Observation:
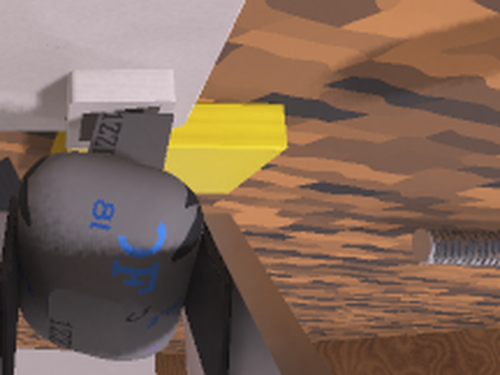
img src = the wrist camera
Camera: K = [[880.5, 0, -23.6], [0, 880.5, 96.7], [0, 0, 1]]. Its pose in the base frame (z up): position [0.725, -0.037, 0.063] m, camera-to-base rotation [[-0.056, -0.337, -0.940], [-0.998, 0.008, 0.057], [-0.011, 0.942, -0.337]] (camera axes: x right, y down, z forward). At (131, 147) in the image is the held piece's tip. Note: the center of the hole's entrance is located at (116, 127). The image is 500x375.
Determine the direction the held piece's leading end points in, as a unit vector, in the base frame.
[-0.38, -0.27, -0.88]

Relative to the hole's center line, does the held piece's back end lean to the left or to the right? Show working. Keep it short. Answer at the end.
Leading end at (131, 147)
30 mm back along its center line: (87, 317)
If it were straight, that would be at (141, 350)
The difference has a component of 51.0 px to the left
At about 7.42 px/mm, that's 51.0 / 7.42 = 6.9 mm
Its back end leans asin(6.9 / 30) = 13° that way, so its leading end points to the right
Final answer: Left

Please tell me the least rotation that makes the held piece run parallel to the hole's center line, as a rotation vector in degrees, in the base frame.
[16, -22, 0]

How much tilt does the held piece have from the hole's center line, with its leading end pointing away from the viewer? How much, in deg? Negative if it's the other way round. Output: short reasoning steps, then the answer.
If it were straight, the held piece would be seen about 74° from end-on
It's seen about 50° from end-on
Its back end leans 74 - 50 = 24° toward the viewer, so its leading end points away from the viewer
Final answer: 24

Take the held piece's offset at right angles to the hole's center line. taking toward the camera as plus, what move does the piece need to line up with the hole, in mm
-2.1 mm

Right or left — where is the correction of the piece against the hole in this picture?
Left

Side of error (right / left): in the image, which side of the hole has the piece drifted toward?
Right
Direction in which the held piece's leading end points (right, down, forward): [0.30, -0.71, 0.64]
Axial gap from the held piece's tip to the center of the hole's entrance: 3.9 mm
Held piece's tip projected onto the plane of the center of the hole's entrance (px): (130, 122)
